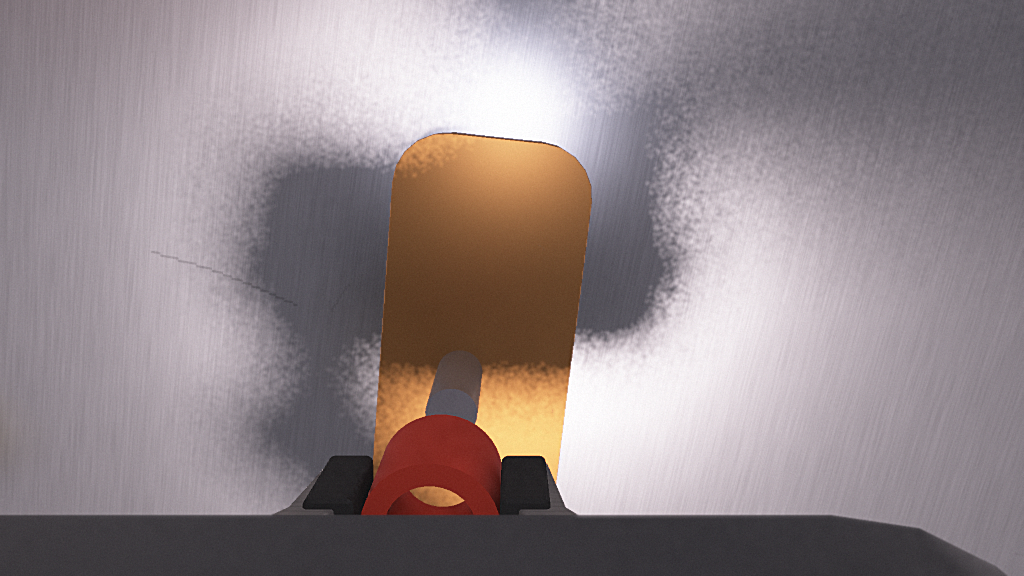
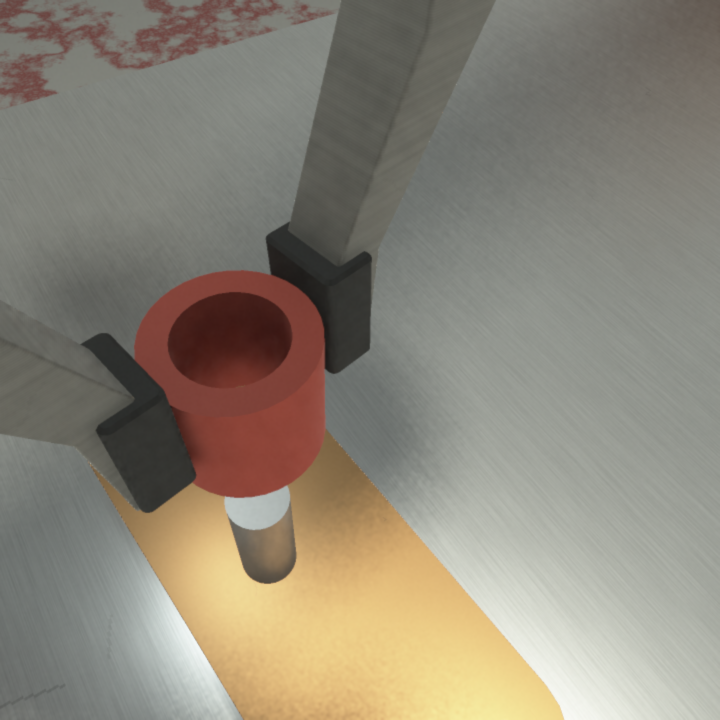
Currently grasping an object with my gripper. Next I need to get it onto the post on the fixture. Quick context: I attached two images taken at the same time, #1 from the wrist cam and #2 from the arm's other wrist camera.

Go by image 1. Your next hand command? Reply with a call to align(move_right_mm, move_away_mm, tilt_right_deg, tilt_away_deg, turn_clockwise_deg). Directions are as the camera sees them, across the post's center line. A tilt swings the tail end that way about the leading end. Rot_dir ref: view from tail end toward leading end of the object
align(-0.4, -1.0, 0, 0, 0)
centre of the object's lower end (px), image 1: (441, 470)
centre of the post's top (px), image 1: (451, 413)
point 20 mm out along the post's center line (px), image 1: (442, 454)
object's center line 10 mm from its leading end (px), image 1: (436, 497)
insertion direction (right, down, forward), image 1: [0.00, -0.22, 0.98]
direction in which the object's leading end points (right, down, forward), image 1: [0.00, -0.22, 0.98]
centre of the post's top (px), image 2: (257, 498)
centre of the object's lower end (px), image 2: (247, 427)
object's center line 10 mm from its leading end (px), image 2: (239, 385)
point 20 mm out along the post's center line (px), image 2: (245, 438)
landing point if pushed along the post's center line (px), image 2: (262, 502)
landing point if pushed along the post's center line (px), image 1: (452, 418)
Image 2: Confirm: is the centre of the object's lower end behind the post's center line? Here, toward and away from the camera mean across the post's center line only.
no
